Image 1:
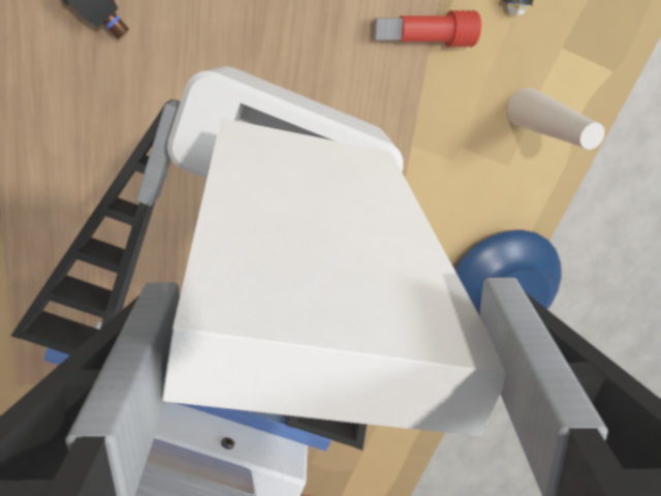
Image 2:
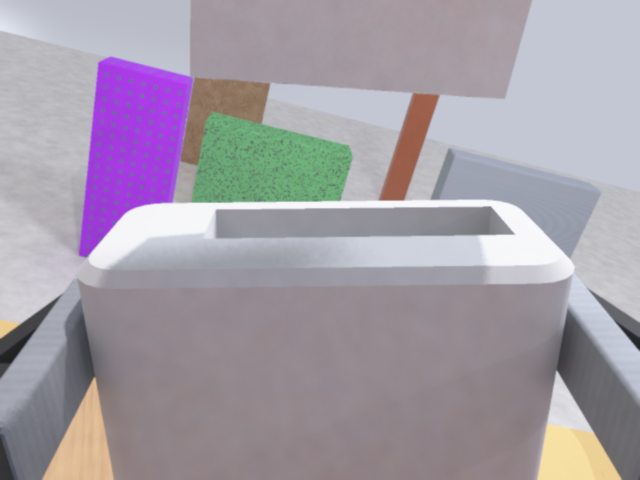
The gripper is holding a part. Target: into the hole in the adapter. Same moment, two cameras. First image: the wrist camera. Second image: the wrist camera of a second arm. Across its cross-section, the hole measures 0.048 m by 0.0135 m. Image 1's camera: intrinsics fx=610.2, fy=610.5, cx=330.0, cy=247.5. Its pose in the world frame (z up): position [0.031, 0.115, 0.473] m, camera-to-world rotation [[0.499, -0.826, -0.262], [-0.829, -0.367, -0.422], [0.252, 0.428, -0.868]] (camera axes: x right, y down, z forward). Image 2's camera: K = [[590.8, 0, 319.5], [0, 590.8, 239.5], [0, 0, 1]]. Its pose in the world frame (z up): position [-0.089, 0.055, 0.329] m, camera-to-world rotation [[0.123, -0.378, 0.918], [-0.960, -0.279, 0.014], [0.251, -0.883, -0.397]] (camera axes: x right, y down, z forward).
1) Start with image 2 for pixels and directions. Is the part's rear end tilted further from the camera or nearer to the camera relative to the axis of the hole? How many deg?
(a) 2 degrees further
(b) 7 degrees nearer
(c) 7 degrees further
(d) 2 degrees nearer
b
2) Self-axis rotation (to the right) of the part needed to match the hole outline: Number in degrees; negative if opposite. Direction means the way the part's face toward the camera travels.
-9
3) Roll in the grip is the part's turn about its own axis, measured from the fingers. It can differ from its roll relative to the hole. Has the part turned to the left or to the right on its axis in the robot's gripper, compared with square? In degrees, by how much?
14 degrees left
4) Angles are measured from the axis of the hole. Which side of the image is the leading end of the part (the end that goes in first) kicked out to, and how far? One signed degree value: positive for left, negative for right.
7°
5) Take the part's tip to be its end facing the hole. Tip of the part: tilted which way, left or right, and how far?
7° to the left
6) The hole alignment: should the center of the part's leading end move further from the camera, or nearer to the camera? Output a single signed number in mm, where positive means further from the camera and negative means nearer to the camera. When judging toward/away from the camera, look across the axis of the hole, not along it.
-2.3
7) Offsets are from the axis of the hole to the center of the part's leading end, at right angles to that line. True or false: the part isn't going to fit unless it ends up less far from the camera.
True
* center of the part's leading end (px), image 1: [303, 156]
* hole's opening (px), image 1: [306, 152]
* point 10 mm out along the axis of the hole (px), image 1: [306, 158]
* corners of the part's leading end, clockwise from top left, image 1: [221, 118], [390, 152], [378, 192], [214, 161]
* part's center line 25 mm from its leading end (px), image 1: [309, 192]
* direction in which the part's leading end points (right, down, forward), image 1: [-0.09, -0.47, 0.88]
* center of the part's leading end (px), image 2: [347, 77]
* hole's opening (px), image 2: [356, 221]
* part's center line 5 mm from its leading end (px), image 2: [352, 44]
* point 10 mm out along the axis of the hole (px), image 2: [357, 161]
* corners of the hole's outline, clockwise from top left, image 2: [215, 209], [491, 206], [516, 235], [202, 238]
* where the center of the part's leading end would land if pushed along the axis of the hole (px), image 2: [345, 216]
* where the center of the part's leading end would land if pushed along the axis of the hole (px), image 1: [304, 143]
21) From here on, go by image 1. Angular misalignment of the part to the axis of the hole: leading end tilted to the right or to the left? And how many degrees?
4 degrees left
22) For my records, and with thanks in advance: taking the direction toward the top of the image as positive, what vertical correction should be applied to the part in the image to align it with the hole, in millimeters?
-2.8 mm
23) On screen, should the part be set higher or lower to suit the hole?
lower
